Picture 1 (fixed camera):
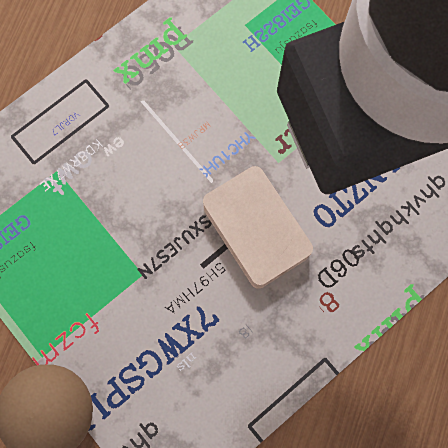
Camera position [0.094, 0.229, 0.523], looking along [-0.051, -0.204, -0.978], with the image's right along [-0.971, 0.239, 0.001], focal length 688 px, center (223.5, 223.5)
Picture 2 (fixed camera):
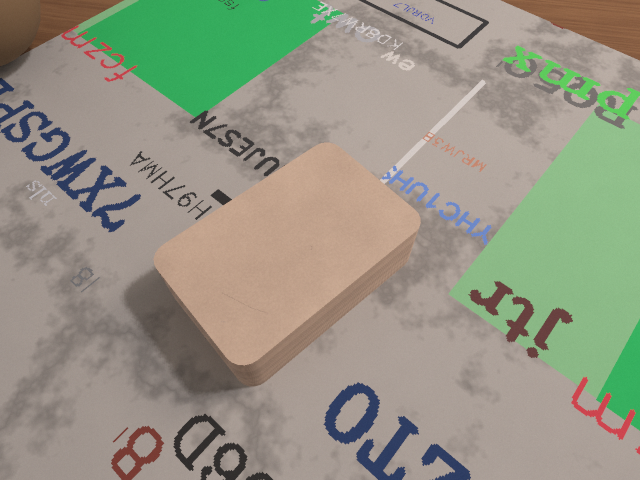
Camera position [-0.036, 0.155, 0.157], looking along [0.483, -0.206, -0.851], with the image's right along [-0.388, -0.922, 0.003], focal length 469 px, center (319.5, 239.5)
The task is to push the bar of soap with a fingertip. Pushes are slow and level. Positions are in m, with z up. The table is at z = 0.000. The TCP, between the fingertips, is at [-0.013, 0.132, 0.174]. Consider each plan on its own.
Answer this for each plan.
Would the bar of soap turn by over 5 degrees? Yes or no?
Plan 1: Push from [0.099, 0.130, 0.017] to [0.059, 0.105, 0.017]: Yes
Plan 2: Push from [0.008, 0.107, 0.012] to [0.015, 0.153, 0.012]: Yes
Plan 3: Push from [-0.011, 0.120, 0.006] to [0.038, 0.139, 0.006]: Yes
